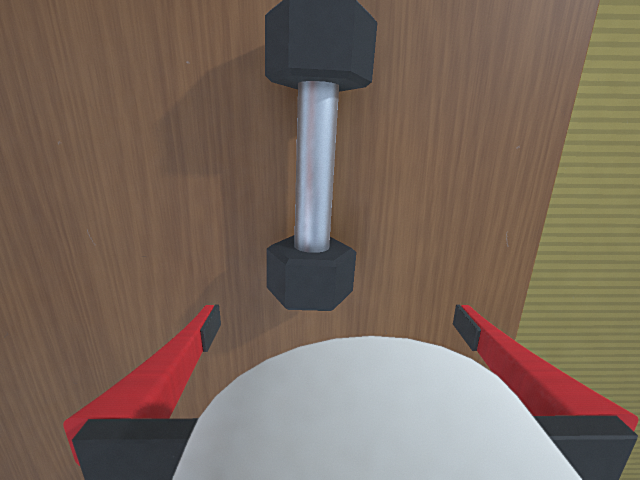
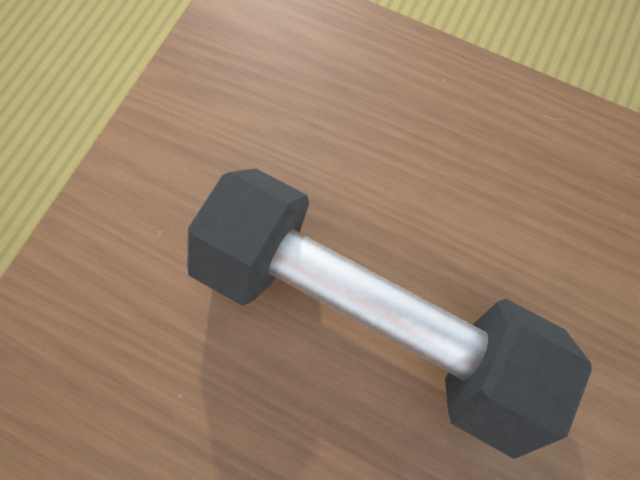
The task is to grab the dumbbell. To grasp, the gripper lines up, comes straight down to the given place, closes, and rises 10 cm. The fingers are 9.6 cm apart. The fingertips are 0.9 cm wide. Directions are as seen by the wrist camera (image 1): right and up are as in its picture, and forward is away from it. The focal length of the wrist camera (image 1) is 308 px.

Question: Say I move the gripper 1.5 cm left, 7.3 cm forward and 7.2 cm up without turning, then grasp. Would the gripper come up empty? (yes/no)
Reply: no

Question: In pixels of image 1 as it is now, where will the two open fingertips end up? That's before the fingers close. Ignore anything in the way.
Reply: (233, 175) and (382, 176)

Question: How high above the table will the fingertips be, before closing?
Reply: 2.3 cm

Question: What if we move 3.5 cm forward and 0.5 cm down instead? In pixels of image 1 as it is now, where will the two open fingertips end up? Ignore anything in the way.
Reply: (242, 308) and (425, 308)

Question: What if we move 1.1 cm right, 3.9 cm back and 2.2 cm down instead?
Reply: (216, 424) and (552, 421)

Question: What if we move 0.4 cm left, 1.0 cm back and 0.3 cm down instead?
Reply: (201, 328) and (453, 328)

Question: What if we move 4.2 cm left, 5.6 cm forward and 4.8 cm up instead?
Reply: (179, 209) and (342, 210)
